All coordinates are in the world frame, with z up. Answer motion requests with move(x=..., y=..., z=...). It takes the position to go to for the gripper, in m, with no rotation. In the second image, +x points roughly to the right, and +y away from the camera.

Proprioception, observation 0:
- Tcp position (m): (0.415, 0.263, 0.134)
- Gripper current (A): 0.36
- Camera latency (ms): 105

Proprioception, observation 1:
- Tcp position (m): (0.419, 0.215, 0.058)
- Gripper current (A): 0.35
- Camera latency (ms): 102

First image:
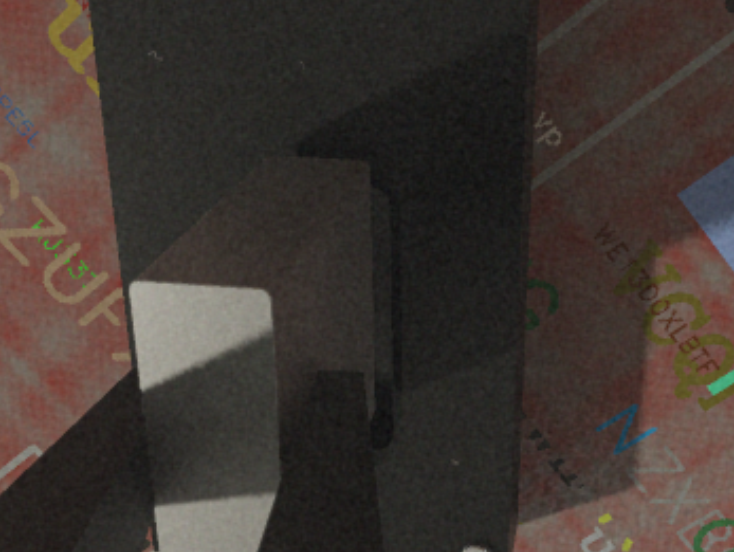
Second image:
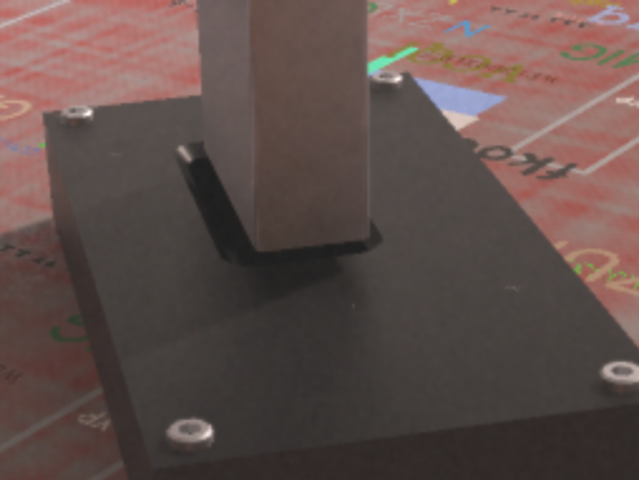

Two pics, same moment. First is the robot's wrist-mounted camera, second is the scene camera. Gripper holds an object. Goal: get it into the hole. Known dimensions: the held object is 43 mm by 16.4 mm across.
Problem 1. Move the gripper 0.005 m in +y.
move(x=0.419, y=0.220, z=0.058)
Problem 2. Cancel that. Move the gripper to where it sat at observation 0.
move(x=0.415, y=0.263, z=0.134)
